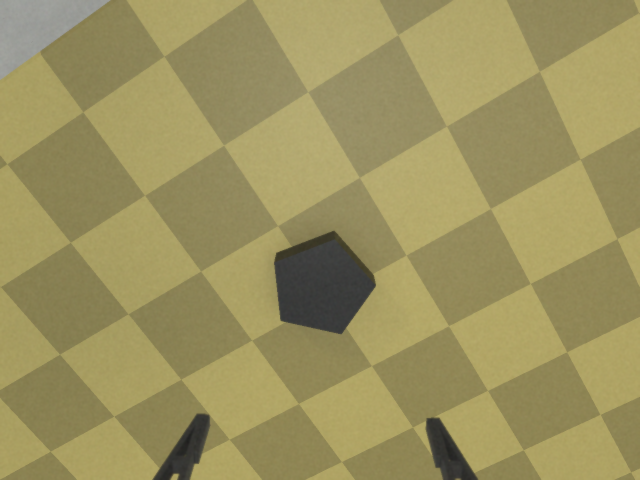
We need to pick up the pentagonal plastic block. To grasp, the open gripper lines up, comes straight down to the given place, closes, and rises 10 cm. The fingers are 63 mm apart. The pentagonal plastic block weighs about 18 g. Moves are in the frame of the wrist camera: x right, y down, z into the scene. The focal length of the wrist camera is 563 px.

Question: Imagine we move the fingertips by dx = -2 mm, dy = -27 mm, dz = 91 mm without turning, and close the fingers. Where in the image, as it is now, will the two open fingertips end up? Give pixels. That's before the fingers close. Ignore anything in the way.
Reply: (244, 295) and (383, 297)

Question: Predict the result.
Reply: The fingers miss it, and close on air.

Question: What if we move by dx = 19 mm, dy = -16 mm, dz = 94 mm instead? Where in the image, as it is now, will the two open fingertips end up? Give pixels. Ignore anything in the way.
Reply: (290, 319) and (427, 322)

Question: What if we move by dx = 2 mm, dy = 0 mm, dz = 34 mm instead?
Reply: (235, 388) and (414, 391)

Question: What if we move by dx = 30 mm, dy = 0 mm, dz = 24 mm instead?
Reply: (314, 396) and (502, 399)
